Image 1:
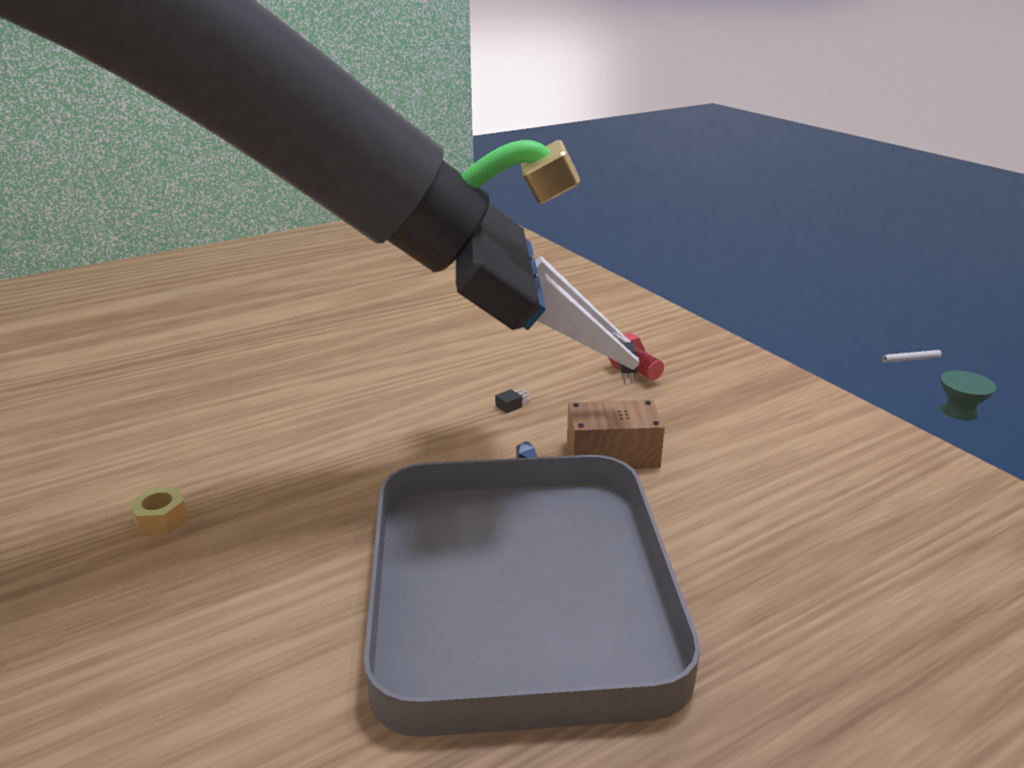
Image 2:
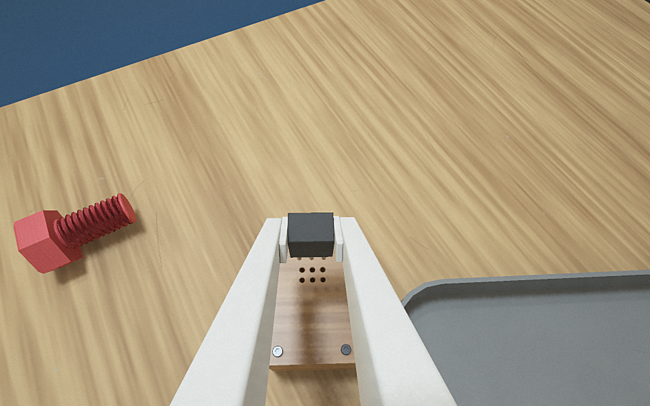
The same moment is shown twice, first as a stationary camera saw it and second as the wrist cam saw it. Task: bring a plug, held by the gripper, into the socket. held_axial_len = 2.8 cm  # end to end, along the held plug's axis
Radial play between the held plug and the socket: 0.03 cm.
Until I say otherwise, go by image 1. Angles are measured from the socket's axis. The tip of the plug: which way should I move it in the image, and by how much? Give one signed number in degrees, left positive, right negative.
2°
